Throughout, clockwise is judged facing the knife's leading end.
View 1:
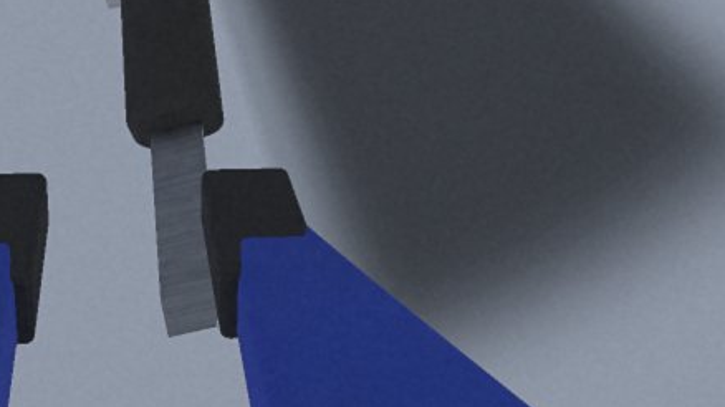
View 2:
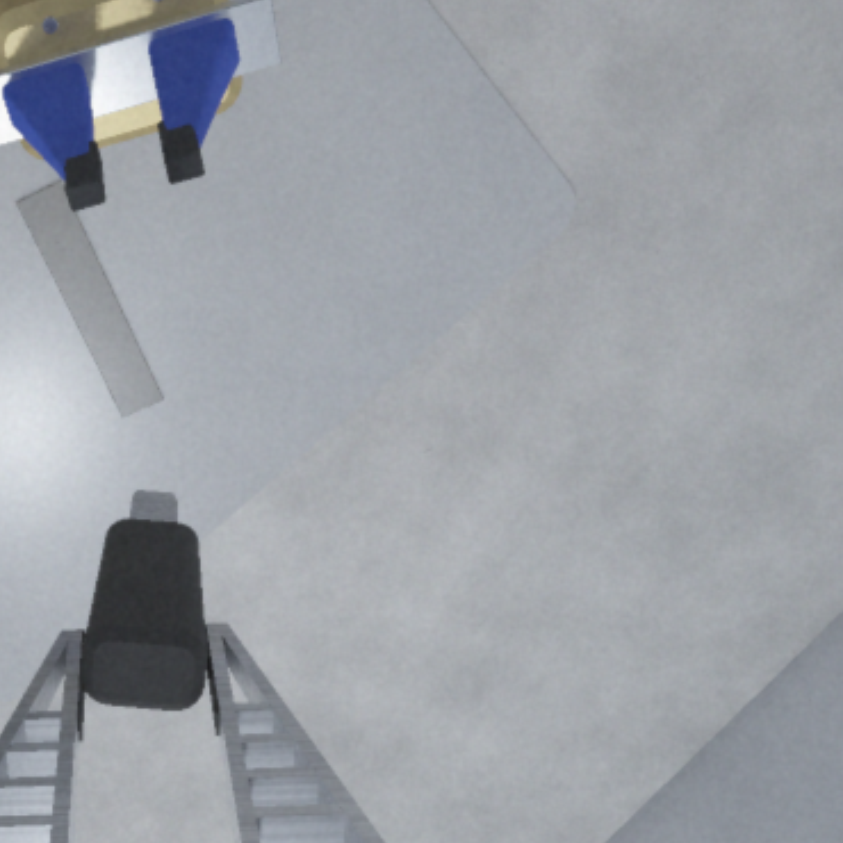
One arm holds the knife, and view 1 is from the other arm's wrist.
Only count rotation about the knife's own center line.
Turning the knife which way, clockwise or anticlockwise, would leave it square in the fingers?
Clockwise
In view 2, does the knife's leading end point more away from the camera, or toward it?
Away
